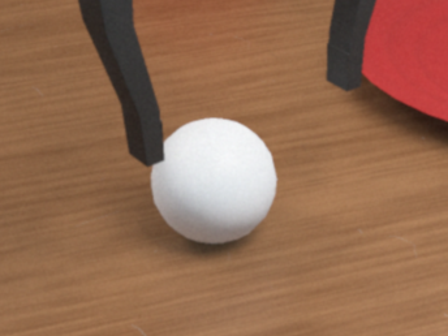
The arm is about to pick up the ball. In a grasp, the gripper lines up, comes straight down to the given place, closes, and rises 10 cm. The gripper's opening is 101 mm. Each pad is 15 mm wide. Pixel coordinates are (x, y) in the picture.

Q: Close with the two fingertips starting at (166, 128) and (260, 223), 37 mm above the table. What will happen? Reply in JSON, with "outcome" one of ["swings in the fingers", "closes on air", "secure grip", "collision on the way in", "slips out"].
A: {"outcome": "secure grip"}
